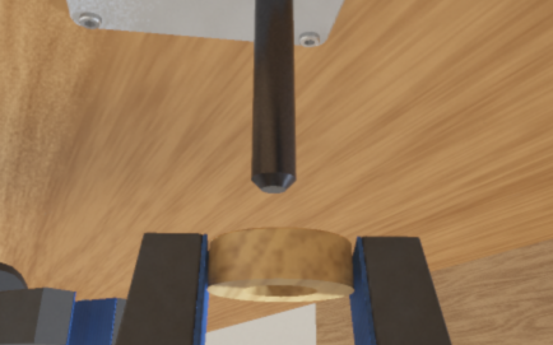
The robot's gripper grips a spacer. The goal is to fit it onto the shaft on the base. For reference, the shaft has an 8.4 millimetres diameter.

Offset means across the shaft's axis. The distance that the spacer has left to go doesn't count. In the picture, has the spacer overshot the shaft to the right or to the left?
It has overshot to the right.

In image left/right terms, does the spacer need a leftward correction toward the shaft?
Yes

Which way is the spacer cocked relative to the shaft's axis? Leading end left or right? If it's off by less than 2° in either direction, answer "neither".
neither

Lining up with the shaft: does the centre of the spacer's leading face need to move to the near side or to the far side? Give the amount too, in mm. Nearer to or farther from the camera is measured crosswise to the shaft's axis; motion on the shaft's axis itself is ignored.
Far side, 3.5 mm

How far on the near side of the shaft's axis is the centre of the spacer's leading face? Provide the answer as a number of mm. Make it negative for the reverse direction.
3.5
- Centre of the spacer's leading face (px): [280, 244]
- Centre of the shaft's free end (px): [273, 189]
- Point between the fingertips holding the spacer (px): [280, 257]
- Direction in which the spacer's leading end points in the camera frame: [0.01, -0.88, 0.48]
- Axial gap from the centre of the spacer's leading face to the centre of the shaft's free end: 10.5 mm
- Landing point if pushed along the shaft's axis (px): [280, 183]
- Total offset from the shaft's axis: 3.7 mm
